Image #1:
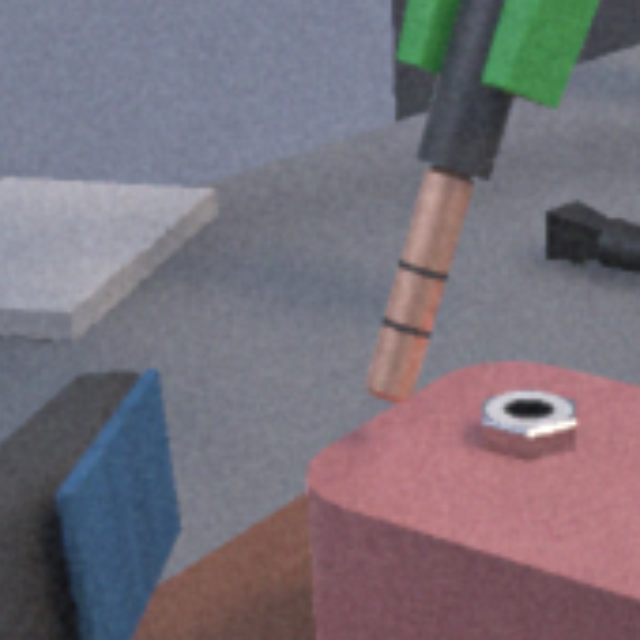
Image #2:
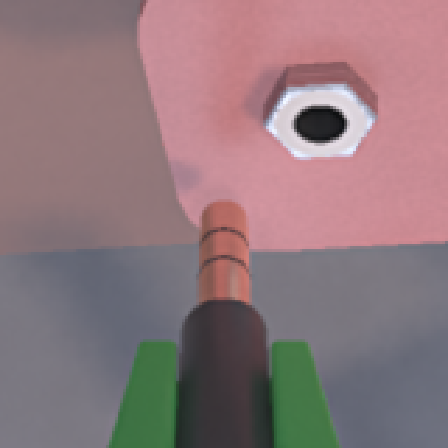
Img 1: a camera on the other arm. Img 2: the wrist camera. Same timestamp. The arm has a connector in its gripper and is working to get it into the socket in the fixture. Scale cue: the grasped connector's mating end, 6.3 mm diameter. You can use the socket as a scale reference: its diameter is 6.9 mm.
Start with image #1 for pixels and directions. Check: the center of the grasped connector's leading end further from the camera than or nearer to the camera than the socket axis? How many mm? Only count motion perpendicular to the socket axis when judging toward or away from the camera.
Nearer, 3.2 mm
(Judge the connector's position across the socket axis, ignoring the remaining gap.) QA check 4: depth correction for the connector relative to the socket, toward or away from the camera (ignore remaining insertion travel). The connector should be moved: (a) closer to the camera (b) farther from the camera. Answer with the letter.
b
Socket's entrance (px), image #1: [528, 409]
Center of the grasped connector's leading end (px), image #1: [386, 397]
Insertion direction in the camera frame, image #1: [0.00, 0.88, 0.48]
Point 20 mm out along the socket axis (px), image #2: [318, 248]
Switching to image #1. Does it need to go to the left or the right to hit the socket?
right
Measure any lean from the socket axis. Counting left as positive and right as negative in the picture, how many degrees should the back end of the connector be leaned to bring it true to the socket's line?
17°
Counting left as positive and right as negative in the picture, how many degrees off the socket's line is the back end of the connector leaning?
-17°
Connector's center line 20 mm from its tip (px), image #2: [224, 292]
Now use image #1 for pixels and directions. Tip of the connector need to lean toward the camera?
No
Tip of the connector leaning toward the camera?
Yes
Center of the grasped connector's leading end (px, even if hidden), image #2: [224, 218]
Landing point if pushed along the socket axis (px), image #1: [387, 420]
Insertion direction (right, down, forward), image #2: [0.05, -0.81, 0.59]
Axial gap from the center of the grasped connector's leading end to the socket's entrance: 3.2 mm
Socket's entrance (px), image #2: [320, 124]
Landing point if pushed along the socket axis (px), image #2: [225, 200]
